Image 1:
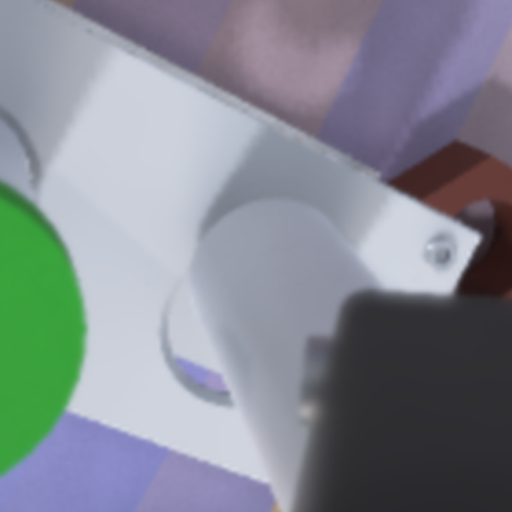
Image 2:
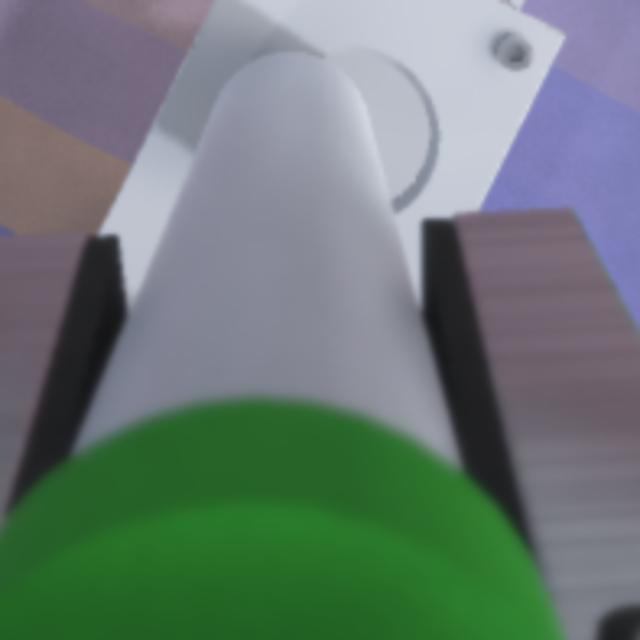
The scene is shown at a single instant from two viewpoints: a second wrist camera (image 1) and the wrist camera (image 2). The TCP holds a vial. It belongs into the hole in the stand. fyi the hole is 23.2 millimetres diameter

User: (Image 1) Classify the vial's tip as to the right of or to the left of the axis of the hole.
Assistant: Right
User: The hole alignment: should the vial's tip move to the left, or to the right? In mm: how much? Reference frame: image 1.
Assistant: 1.9 mm left
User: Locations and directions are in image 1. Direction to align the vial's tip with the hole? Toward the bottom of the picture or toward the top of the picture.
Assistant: Down
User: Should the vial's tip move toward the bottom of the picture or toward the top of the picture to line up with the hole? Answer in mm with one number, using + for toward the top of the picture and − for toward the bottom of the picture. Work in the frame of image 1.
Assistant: -8.3
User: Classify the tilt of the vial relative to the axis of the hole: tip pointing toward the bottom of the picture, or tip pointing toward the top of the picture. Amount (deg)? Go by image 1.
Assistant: 6° up
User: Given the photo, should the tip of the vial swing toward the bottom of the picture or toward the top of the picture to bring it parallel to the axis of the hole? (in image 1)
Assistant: Down
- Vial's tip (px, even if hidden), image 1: (266, 271)
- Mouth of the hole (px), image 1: (250, 322)
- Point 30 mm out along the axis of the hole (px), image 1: (309, 408)
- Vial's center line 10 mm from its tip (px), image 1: (285, 301)
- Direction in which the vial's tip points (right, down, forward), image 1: [-0.36, -0.27, 0.89]
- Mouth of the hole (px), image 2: (350, 135)
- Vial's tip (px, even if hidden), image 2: (289, 130)
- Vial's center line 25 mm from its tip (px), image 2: (286, 186)
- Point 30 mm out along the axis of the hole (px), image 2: (332, 208)
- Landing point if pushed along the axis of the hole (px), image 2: (292, 125)
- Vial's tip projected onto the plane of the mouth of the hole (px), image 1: (262, 265)
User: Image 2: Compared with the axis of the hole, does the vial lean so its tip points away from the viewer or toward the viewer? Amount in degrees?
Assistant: 3° away
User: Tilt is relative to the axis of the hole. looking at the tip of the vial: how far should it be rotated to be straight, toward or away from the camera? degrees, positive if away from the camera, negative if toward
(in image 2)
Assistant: -3°
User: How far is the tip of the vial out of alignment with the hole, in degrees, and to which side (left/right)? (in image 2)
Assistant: 6 degrees, left
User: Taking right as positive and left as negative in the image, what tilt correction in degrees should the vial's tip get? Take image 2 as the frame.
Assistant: 6°
